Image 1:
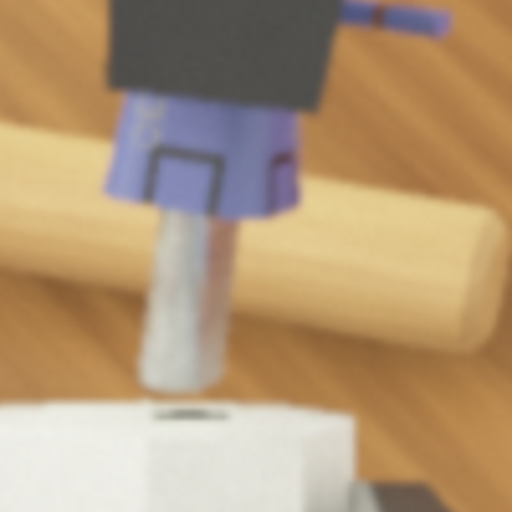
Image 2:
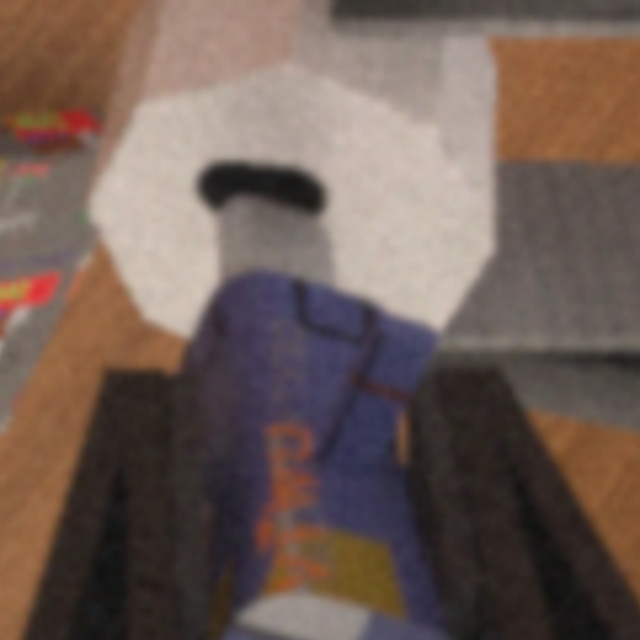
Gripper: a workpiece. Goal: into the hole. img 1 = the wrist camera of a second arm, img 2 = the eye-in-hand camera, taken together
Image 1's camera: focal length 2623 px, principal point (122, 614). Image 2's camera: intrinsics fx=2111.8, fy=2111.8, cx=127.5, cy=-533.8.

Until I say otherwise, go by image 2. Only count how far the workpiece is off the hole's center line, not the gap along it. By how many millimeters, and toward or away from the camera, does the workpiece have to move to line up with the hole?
0.7 mm toward the camera.

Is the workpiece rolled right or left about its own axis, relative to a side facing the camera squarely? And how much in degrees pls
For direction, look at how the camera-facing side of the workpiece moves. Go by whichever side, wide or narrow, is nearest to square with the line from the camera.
Right, 27°

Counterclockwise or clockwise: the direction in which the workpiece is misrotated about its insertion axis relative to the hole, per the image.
clockwise

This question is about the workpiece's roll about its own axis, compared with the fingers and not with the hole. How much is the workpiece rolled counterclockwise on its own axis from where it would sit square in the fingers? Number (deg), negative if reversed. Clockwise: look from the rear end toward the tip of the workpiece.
-20

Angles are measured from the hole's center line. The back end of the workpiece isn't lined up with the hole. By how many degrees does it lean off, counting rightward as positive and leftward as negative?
+9°

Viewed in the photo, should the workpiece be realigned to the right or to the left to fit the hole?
Left

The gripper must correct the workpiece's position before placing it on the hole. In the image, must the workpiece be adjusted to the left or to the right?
To the left

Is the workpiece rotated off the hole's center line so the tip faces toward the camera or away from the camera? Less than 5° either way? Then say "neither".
Away
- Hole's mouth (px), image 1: (190, 415)
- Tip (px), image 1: (180, 379)
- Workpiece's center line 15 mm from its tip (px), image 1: (205, 174)
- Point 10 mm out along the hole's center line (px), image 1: (191, 277)
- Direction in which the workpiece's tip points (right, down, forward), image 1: [-0.11, 0.94, 0.32]
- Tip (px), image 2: (273, 229)
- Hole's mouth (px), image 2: (261, 193)
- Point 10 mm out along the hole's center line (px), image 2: (246, 296)
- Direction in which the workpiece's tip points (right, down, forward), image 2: [-0.01, -0.30, 0.95]
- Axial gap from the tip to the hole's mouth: 2.7 mm
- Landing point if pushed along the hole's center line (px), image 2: (276, 202)
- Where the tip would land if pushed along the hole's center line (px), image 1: (180, 416)
